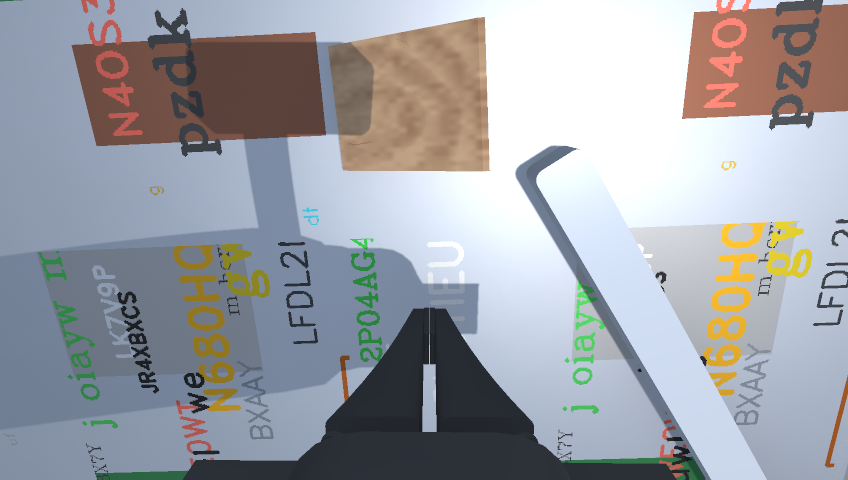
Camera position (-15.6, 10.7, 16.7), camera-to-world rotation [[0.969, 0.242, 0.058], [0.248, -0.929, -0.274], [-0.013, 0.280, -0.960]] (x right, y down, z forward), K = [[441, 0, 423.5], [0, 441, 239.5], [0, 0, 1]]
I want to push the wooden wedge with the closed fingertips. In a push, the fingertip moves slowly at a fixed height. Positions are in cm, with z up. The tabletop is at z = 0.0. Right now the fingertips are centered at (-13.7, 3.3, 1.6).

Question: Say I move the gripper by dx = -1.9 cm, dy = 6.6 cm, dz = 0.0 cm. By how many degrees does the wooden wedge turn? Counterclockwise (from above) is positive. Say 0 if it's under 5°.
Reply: 0

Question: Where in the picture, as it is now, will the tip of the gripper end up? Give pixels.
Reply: (425, 134)

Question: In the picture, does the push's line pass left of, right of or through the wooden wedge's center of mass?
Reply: Through it

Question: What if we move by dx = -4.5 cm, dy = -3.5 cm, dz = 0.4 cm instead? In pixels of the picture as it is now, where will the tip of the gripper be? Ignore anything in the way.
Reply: (292, 378)

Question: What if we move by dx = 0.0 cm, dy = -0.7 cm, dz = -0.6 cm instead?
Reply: (425, 330)

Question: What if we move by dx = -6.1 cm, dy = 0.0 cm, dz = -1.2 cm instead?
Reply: (279, 272)

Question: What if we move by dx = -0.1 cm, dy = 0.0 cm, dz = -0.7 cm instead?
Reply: (425, 313)
